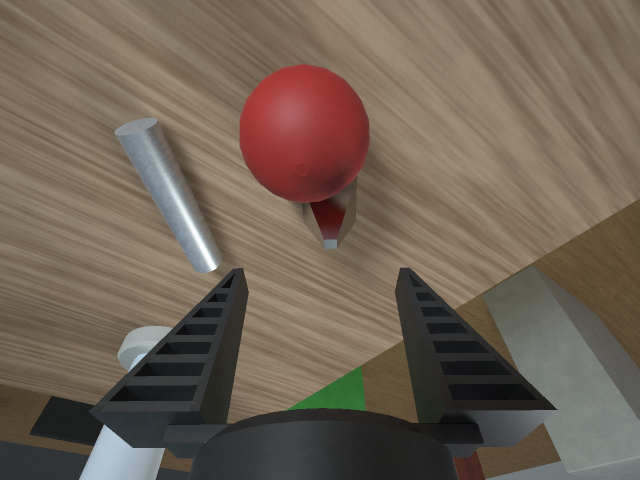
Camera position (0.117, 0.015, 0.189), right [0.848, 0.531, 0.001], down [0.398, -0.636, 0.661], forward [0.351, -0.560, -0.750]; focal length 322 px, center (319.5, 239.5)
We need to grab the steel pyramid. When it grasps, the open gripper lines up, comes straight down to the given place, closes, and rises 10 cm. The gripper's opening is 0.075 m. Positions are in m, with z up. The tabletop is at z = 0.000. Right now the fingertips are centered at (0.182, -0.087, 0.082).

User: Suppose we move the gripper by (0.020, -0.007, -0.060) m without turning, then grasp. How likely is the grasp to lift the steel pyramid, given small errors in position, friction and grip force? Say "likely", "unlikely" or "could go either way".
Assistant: likely

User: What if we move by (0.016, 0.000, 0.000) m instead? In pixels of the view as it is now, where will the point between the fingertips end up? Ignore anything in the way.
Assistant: (347, 291)

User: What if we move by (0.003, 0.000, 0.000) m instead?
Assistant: (325, 282)

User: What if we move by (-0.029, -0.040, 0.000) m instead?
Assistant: (234, 303)

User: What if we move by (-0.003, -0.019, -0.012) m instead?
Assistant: (298, 280)

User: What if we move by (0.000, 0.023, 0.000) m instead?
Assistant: (348, 252)

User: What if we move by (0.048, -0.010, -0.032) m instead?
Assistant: (377, 278)

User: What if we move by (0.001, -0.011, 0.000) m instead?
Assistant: (310, 293)

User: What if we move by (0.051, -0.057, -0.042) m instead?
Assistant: (337, 305)
